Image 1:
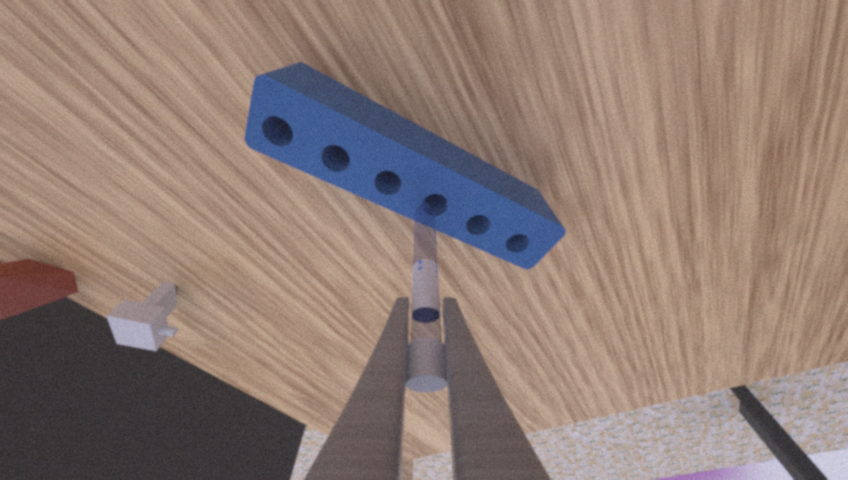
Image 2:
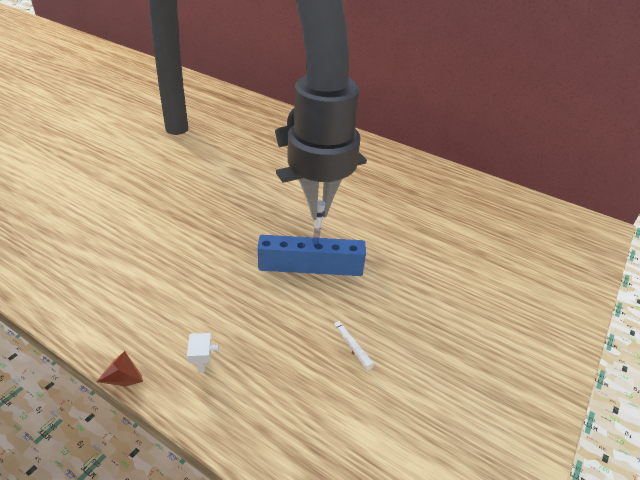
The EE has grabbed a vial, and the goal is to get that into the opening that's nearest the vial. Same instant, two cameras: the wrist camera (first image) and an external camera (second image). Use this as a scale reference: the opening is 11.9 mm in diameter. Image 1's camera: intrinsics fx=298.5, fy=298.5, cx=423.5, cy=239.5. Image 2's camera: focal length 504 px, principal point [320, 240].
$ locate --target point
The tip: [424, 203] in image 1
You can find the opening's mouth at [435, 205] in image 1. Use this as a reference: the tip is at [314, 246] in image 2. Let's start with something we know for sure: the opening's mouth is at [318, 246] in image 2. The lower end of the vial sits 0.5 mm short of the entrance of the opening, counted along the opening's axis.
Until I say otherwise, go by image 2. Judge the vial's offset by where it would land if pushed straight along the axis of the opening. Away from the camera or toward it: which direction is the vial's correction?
Away from the camera.
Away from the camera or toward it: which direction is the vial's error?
Toward the camera.
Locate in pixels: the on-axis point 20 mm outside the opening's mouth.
[319, 235]
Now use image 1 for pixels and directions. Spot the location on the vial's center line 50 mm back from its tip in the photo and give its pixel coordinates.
[425, 291]
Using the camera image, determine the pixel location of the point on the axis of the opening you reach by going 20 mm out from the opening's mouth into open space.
[436, 229]
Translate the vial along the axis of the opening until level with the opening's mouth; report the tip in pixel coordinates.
[424, 202]
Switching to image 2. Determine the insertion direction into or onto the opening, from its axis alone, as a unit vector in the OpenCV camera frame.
[-0.05, 0.75, 0.65]
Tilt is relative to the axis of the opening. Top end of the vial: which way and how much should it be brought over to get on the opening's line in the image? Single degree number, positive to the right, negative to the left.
-3°
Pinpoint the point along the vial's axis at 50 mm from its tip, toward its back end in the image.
[318, 220]
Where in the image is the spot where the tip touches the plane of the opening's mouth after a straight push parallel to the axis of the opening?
[314, 246]
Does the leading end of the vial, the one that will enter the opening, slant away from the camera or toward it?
away
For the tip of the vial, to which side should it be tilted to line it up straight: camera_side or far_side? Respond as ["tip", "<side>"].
["tip", "camera_side"]
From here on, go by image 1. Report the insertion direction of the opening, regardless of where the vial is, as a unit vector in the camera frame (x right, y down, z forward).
[0.00, -0.59, 0.81]
